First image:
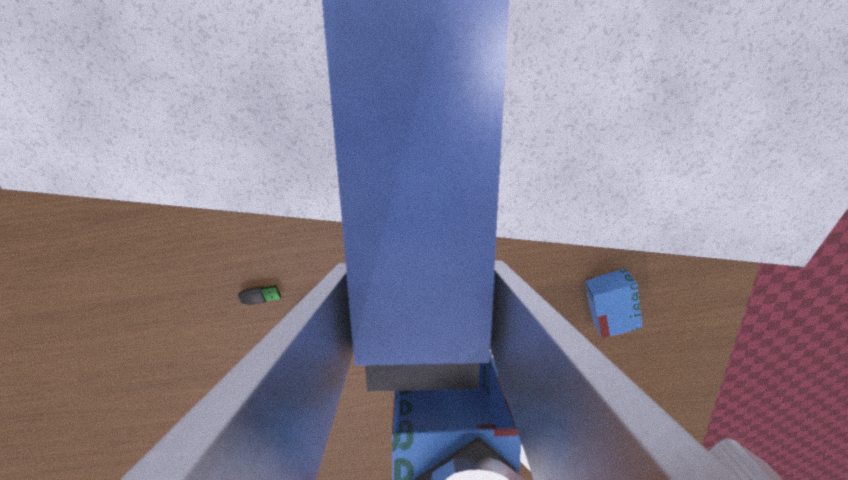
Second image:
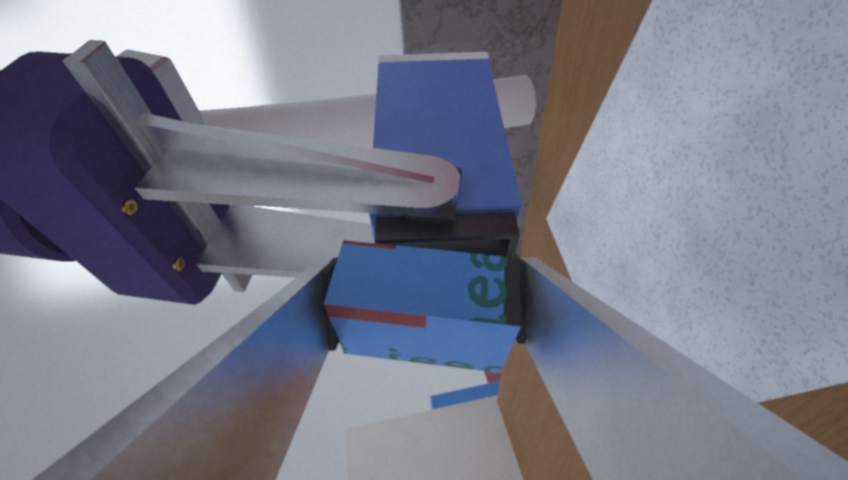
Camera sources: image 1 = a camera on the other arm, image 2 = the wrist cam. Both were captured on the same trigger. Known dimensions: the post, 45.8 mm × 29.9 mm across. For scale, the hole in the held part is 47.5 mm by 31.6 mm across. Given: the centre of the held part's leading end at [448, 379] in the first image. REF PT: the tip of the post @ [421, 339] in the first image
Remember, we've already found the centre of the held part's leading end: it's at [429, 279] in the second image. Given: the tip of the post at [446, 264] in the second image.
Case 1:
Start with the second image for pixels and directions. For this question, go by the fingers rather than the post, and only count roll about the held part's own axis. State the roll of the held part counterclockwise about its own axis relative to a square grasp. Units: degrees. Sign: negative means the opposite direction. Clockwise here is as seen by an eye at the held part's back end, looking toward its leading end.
-1
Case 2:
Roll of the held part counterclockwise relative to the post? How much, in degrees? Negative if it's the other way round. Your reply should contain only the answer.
-1
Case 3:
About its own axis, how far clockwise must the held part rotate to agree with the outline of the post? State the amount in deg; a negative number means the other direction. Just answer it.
-1
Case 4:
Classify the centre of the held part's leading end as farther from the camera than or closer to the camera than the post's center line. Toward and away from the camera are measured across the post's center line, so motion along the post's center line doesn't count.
Closer
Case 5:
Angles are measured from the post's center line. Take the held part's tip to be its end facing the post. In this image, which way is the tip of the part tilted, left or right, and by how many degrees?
Right, 9 degrees
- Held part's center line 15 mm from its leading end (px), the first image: [447, 421]
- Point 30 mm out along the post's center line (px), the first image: [423, 412]
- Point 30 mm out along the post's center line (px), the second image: [452, 347]
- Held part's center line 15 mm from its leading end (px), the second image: [423, 323]
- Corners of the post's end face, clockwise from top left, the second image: [374, 240], [520, 235], [507, 284], [383, 289]
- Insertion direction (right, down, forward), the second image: [-0.03, -0.79, 0.61]
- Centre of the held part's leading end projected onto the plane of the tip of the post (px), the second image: [428, 251]
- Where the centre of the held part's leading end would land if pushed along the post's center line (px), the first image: [448, 350]
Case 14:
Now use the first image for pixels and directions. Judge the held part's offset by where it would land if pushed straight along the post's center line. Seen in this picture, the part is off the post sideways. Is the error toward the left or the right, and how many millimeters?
Toward the right, 8.3 mm
